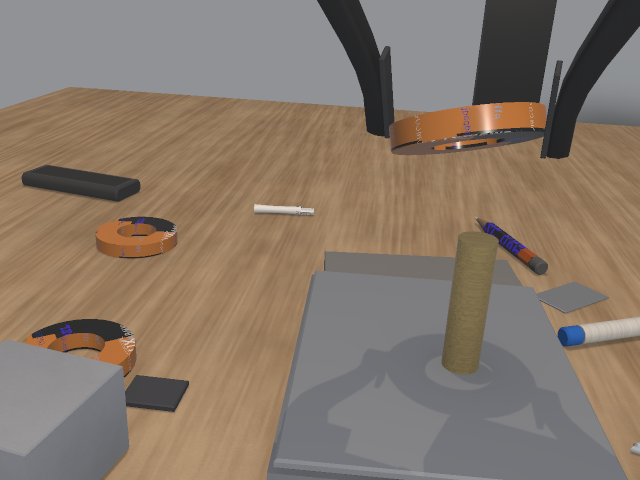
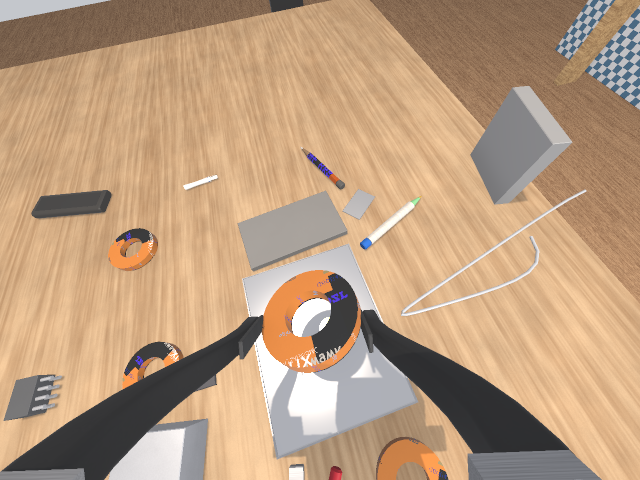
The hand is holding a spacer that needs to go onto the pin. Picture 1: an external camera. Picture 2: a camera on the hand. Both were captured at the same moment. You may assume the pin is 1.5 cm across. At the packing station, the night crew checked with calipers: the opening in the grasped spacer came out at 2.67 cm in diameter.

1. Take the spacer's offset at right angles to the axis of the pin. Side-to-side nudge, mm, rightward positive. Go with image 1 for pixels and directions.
9 mm
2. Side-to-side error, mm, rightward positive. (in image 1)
-9 mm
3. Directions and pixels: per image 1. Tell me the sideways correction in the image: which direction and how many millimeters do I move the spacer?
Right, 9 mm
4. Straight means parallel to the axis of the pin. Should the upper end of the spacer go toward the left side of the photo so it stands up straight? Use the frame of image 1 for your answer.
No
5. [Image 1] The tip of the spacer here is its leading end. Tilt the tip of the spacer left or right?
Left
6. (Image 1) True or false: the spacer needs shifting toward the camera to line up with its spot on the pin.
True
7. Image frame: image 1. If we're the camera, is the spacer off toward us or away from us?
away from us
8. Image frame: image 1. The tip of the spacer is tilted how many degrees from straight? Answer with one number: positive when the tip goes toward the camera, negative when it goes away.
+18.4°
